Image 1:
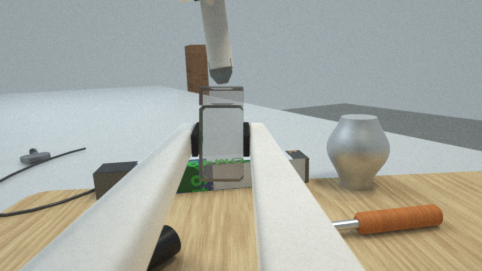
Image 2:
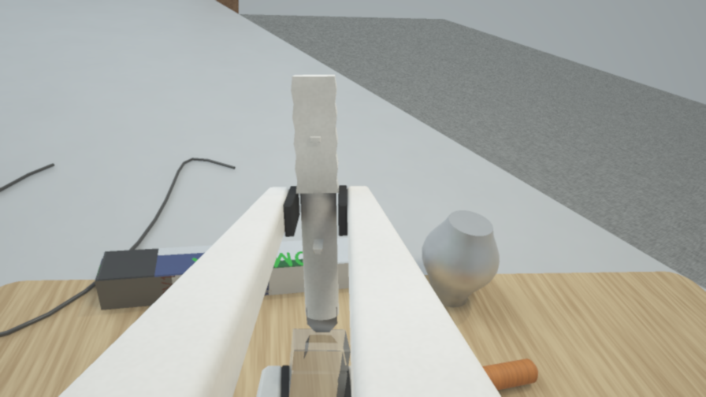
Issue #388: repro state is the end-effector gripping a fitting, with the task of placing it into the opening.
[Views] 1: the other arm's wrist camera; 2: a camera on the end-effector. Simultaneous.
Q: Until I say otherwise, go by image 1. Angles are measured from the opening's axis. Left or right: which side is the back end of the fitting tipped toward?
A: Left

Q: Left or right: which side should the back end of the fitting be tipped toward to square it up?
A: Right
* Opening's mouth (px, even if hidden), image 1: [222, 88]
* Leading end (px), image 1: [223, 84]
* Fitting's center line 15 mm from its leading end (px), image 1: [218, 45]
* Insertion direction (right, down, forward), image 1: [0.00, 1.00, -0.02]
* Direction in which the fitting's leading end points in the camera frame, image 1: [0.13, 0.99, -0.02]
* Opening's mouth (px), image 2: [321, 338]
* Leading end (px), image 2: [322, 330]
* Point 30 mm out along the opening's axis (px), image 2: [332, 243]
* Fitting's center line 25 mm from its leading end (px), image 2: [320, 251]
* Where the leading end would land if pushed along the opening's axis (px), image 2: [322, 336]
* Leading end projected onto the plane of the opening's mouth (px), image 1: [223, 89]

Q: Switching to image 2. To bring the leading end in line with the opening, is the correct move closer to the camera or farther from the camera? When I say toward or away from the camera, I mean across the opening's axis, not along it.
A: Closer

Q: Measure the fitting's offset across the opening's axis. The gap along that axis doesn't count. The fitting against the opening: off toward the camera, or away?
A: away
